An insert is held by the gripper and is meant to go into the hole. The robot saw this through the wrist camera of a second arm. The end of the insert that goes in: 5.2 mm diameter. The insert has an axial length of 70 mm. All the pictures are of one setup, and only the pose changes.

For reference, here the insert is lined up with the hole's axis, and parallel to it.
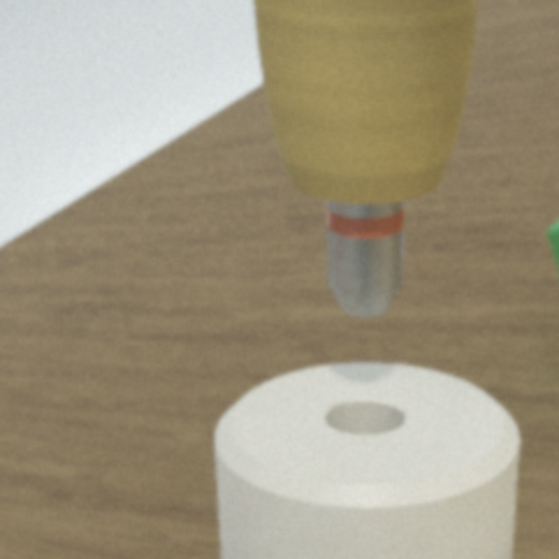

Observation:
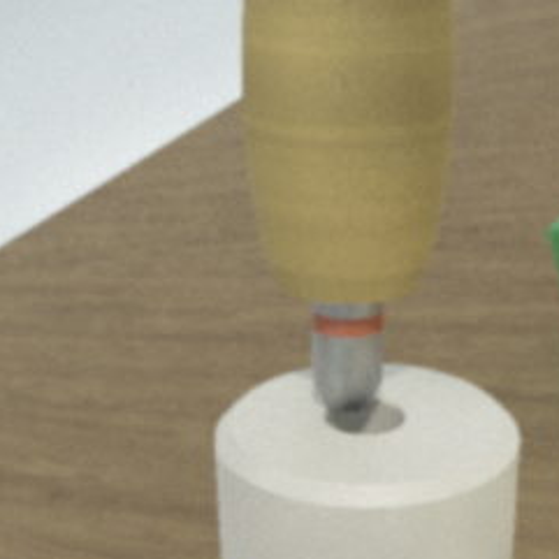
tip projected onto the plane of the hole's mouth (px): (347, 408)

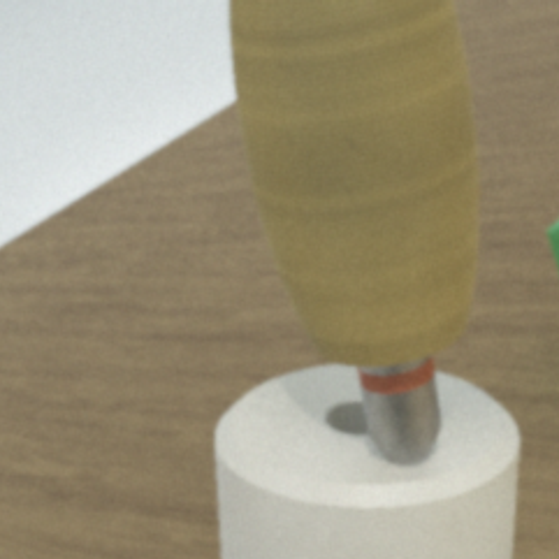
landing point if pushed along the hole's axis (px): (408, 458)

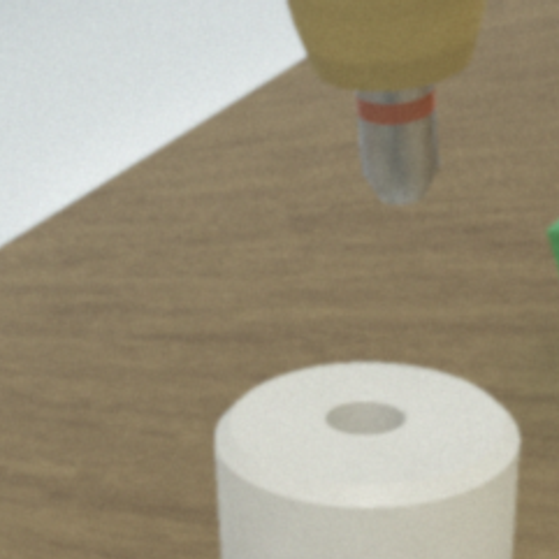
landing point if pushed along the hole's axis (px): (399, 413)

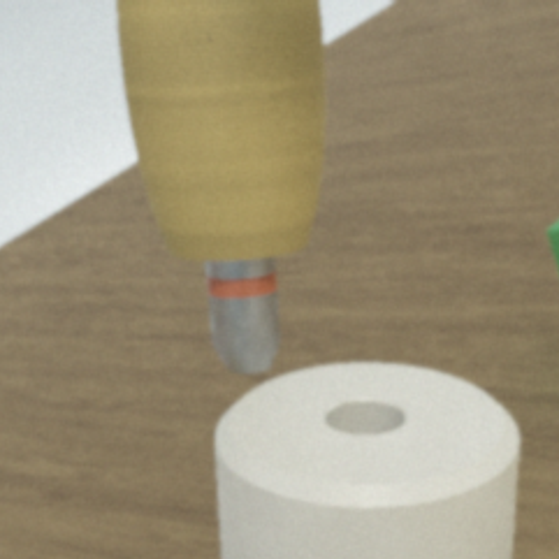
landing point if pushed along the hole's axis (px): (249, 378)

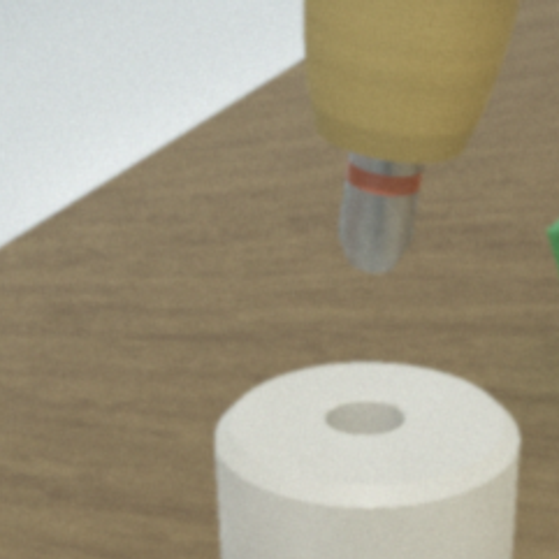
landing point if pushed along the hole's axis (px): (370, 398)

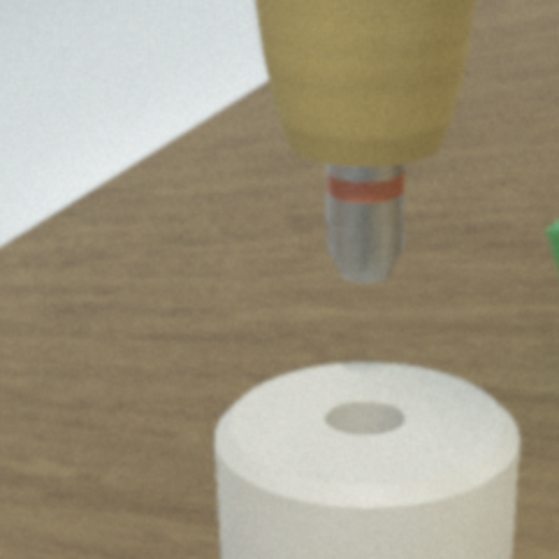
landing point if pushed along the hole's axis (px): (365, 416)

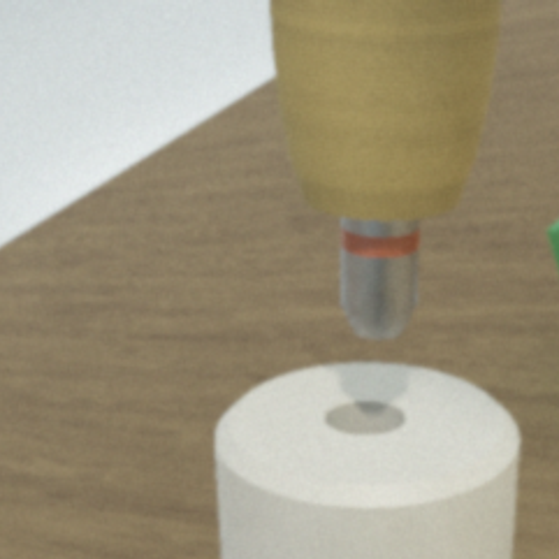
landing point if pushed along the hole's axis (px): (377, 440)
